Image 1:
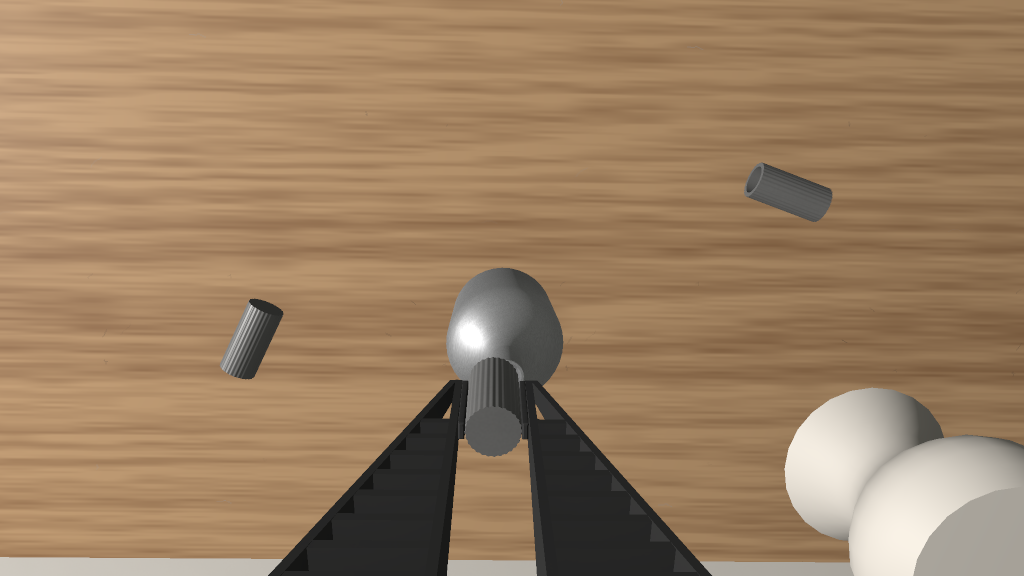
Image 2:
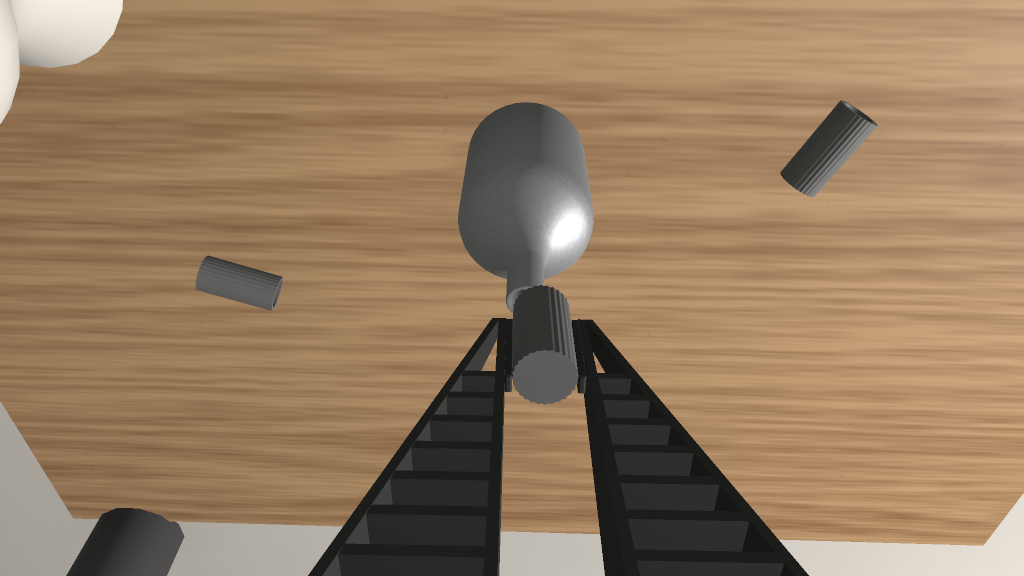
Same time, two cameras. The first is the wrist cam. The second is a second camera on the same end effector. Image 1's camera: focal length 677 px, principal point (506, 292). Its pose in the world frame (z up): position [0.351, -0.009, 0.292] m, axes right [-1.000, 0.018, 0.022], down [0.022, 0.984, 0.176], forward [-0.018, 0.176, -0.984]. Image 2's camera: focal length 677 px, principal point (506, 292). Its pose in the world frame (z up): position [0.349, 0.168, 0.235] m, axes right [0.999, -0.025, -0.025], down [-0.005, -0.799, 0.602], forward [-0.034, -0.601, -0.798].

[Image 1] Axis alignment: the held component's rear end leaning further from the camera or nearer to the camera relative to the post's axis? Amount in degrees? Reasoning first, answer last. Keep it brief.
If it were straight, the held component would be seen about 17° from end-on
It's seen about 26° from end-on
Its rear end leans 26 - 17 = 9° further from the camera, so its leading end points nearer to the camera
=> Further, 9 deg
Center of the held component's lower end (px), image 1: (493, 379)
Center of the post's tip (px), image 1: (507, 376)
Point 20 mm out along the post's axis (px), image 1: (509, 397)
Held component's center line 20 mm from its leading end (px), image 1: (493, 411)
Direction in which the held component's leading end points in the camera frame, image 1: [-0.01, -0.32, 0.95]
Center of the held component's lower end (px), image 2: (541, 310)
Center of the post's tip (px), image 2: (525, 302)
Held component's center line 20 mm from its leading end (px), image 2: (543, 351)
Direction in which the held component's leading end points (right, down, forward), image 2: [0.02, -0.47, 0.88]
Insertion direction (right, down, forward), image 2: [0.02, -0.60, 0.80]
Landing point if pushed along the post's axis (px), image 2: (541, 302)
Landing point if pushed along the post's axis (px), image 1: (493, 376)
